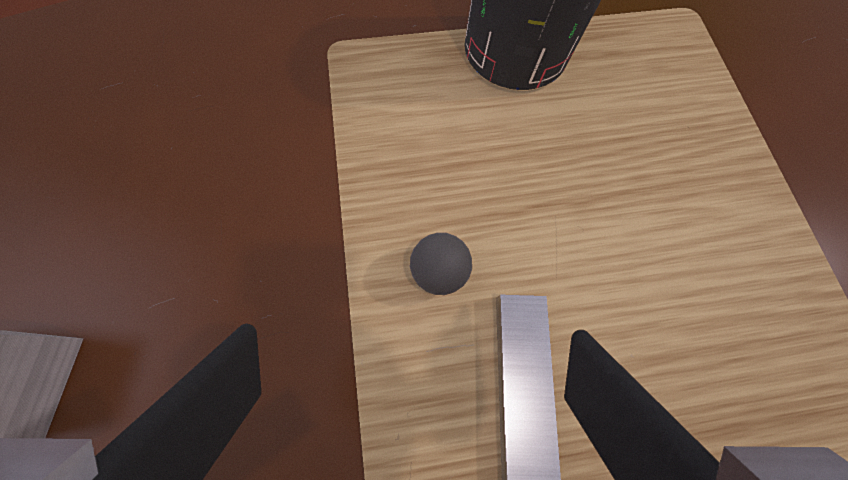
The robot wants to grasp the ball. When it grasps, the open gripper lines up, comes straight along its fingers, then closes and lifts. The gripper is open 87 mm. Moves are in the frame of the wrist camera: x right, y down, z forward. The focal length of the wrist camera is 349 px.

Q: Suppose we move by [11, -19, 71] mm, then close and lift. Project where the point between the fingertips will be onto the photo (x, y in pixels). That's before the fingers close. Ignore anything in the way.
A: [440, 272]

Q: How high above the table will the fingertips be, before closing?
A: 30 mm

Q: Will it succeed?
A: No
